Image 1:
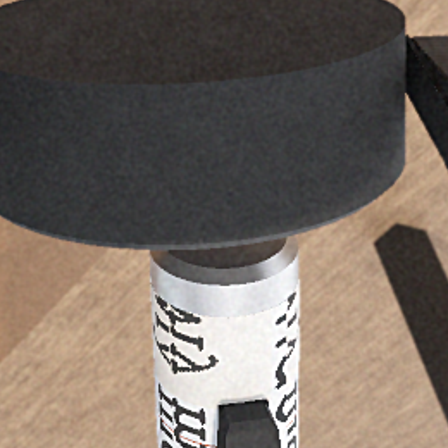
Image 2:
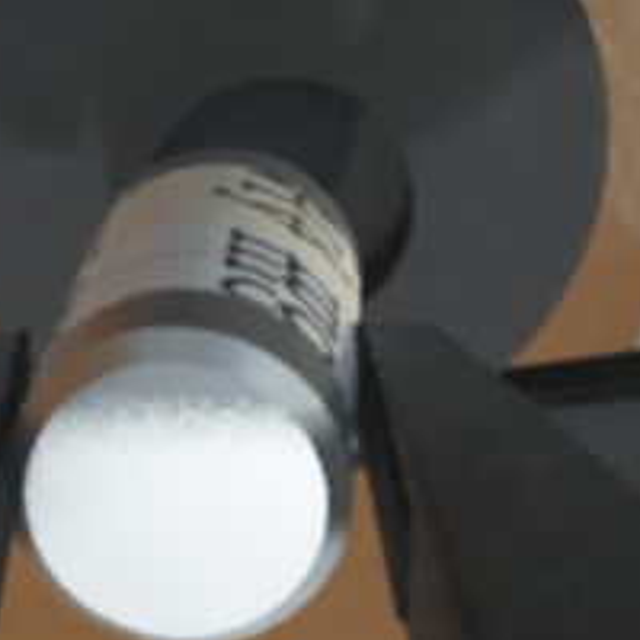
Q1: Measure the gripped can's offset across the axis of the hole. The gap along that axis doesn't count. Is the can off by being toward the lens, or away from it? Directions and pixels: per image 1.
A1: Away from the lens, 6 mm.
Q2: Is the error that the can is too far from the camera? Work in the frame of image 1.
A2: Yes
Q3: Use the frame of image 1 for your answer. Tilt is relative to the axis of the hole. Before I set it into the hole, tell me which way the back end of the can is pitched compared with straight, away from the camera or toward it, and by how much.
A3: Away from the camera by 5°
